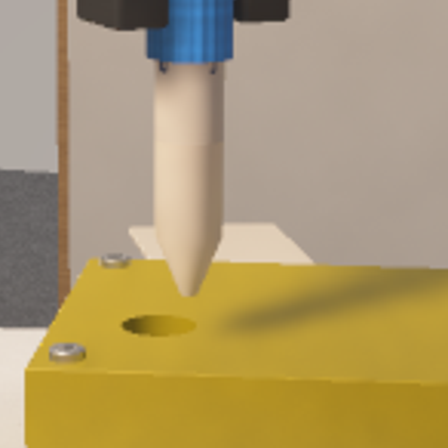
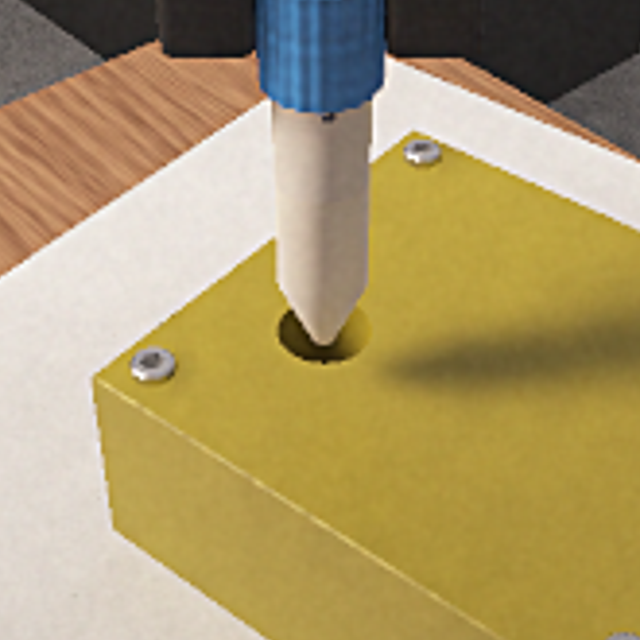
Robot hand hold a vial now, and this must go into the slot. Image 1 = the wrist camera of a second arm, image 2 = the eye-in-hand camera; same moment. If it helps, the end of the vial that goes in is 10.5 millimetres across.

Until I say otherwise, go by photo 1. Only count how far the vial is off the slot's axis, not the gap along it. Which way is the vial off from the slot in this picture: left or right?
right

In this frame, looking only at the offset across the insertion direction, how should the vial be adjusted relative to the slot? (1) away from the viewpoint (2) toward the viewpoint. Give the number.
1

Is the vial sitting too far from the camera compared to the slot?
No

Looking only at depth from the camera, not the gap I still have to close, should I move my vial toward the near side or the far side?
Toward the far side.
